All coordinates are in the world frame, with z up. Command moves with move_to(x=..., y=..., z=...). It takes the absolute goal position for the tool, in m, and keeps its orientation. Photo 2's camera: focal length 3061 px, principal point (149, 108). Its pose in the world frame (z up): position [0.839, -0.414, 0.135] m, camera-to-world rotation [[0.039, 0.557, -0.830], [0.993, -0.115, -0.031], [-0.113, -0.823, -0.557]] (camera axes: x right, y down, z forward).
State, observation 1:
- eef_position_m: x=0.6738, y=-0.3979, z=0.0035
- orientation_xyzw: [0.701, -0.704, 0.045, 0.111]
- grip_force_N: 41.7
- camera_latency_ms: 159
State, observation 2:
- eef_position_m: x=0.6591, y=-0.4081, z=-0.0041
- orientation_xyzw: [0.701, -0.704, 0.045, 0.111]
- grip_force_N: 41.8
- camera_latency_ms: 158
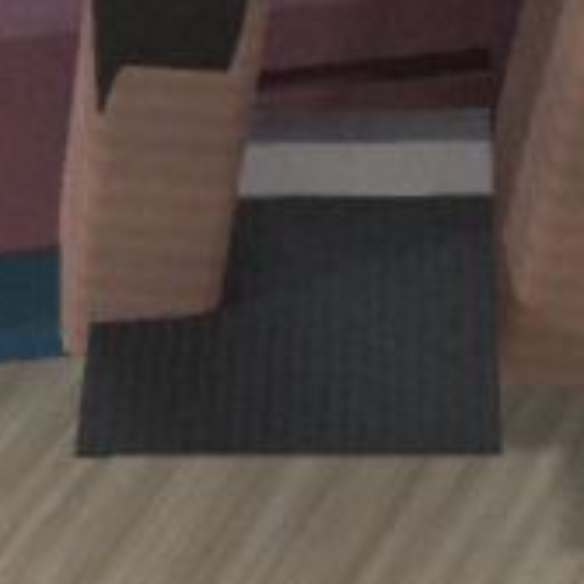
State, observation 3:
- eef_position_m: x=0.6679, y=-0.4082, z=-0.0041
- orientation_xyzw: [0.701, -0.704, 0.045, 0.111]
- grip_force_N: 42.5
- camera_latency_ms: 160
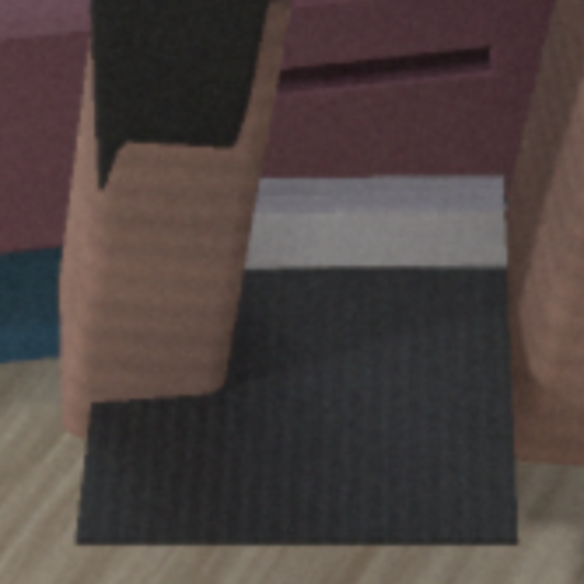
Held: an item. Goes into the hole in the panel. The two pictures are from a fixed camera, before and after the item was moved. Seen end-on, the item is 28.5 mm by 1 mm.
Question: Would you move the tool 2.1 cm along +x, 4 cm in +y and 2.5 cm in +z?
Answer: move_to(x=0.6889, y=-0.3682, z=0.0209)
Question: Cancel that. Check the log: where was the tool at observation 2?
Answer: x=0.6591, y=-0.4081, z=-0.0041
